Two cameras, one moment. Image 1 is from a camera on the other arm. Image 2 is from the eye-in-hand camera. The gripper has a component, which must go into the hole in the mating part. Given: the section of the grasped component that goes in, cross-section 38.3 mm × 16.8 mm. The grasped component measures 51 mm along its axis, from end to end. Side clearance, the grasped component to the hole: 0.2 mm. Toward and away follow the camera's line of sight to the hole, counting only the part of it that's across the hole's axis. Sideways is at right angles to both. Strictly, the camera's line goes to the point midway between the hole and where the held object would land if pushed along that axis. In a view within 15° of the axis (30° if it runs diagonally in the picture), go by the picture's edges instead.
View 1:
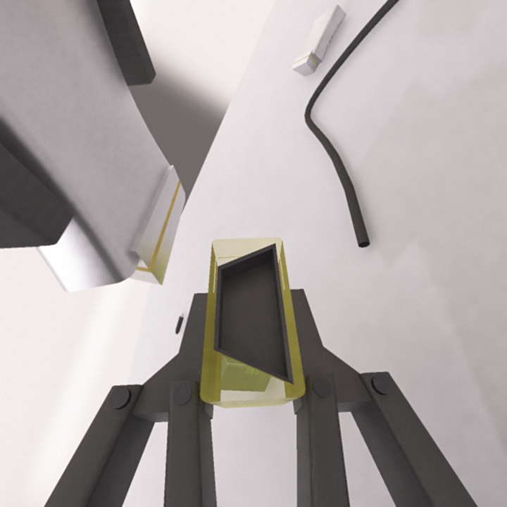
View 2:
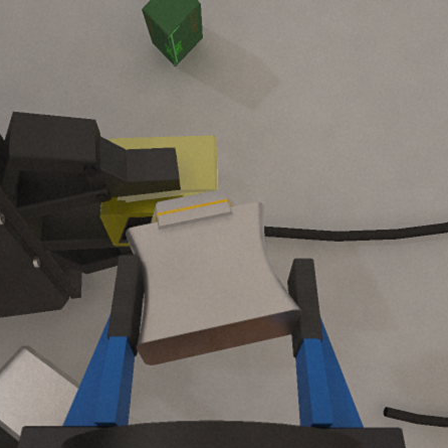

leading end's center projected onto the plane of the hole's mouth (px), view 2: (193, 186)
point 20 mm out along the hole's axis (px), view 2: (161, 271)
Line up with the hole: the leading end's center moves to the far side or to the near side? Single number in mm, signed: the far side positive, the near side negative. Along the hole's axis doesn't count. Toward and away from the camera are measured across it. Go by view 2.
+29.1
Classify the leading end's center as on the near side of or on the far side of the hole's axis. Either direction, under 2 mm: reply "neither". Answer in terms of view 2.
near side
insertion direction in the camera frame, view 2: [-0.03, -0.90, 0.43]
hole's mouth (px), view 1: (249, 301)
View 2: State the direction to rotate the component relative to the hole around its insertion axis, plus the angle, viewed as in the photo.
clockwise, 3°
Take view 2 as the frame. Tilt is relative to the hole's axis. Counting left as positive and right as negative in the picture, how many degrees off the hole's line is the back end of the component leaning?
-9°
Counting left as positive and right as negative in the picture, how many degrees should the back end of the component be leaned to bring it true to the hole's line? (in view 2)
9°
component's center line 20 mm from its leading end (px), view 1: (104, 170)
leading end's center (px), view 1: (148, 238)
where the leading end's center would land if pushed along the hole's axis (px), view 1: (162, 261)
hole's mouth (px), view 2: (162, 229)
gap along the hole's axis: 11.4 mm
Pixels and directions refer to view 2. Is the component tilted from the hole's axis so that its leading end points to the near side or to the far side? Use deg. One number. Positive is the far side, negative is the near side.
+10
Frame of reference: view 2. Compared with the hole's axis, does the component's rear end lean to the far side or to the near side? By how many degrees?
10° to the near side
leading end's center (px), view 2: (193, 212)
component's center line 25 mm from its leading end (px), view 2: (205, 267)
